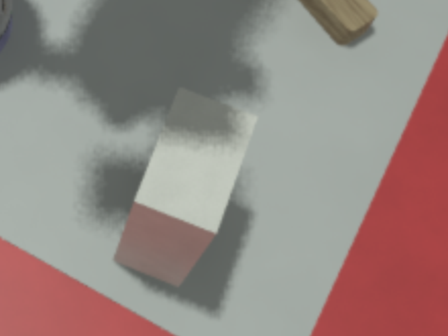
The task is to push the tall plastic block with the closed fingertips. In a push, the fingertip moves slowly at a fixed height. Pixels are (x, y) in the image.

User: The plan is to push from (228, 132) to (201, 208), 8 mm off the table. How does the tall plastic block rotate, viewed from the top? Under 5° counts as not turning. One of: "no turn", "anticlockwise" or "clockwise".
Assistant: clockwise
